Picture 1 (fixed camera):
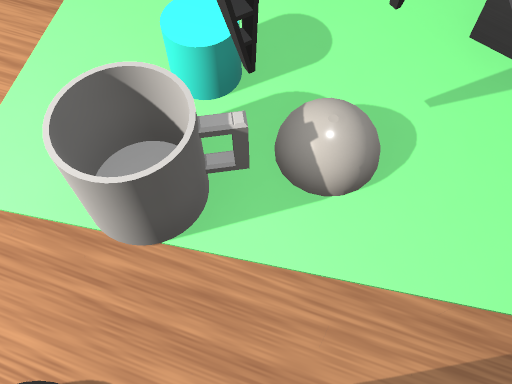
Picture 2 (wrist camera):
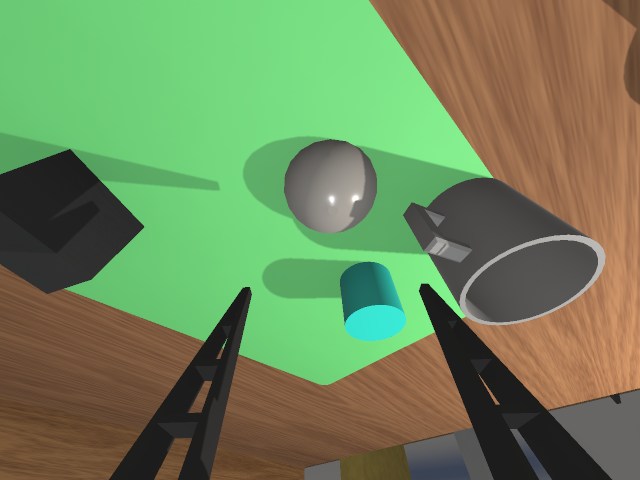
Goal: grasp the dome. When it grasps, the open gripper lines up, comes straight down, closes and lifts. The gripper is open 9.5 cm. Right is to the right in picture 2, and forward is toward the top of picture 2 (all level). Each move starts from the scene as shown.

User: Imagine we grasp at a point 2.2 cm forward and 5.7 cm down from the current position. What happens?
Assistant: It slips out of the fingers as they lift.

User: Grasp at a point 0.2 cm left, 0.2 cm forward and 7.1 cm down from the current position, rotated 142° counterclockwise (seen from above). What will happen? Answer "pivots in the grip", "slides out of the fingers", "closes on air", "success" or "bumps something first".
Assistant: slides out of the fingers

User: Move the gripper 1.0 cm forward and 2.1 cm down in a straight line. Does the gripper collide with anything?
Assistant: No.
